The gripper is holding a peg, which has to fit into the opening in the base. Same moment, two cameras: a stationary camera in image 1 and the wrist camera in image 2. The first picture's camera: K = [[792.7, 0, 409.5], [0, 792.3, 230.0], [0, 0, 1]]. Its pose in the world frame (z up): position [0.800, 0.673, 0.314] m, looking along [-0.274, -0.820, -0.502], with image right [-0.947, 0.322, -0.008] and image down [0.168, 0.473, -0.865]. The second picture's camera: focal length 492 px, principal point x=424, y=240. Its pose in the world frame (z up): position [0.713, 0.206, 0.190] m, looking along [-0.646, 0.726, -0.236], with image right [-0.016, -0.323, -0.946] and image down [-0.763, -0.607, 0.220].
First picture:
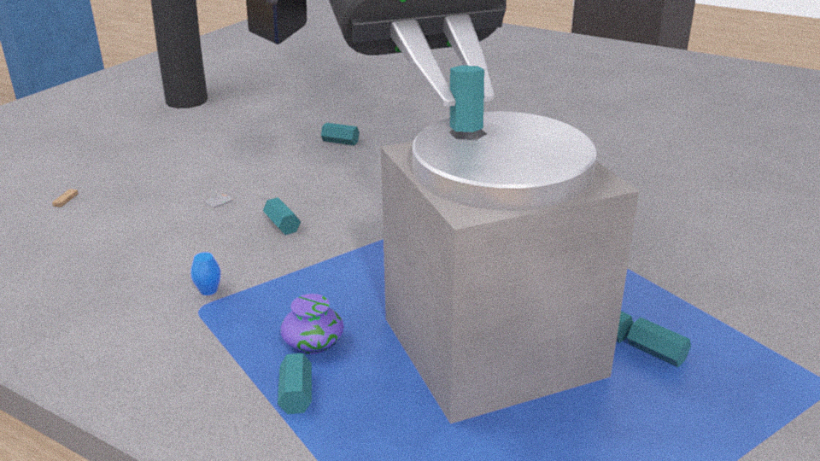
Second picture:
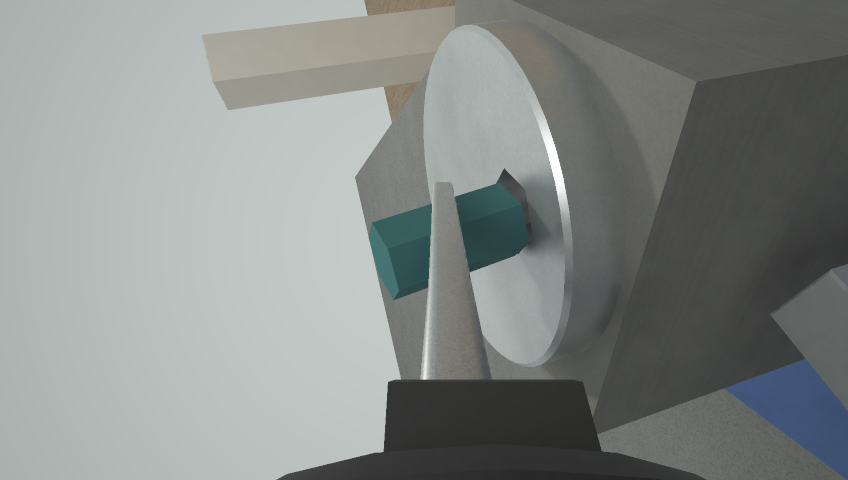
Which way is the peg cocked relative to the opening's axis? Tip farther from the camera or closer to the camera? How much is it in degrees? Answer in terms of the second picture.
3 deg farther

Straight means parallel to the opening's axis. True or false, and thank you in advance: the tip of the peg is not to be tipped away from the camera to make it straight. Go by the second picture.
True

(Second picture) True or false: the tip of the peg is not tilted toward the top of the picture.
False

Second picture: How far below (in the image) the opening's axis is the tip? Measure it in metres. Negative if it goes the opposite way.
0.0018

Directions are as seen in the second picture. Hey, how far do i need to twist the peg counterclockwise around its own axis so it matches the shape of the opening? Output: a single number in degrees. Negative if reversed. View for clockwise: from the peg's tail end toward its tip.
4

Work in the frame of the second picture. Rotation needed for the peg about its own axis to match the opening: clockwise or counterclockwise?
counterclockwise

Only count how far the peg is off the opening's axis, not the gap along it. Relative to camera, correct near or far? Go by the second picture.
Far

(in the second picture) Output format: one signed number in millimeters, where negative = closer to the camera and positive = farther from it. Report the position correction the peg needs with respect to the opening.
1.8
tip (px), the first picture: x=466, y=127
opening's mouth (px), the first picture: x=467, y=132
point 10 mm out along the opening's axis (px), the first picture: x=468, y=116
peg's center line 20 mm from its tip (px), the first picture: x=466, y=92
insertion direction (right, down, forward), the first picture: [0.01, 0.86, 0.50]
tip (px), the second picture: x=507, y=219
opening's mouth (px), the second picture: x=511, y=211
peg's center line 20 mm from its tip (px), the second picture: x=434, y=244
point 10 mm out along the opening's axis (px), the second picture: x=474, y=220
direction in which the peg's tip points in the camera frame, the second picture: [0.91, -0.30, 0.29]
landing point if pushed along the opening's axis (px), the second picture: x=515, y=217
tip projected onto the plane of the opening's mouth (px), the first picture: x=466, y=131

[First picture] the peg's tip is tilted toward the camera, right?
yes

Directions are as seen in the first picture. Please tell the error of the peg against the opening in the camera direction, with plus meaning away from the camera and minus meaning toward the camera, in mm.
+2.3 mm
